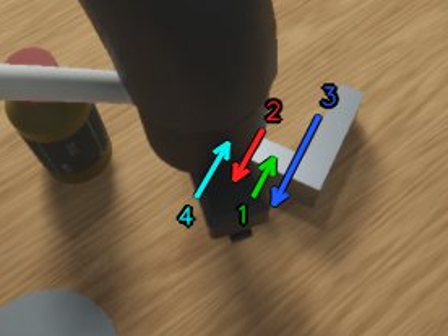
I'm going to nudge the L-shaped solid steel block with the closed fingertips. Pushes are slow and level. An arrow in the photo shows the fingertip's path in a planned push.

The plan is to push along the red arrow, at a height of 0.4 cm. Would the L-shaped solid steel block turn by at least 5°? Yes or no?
Yes
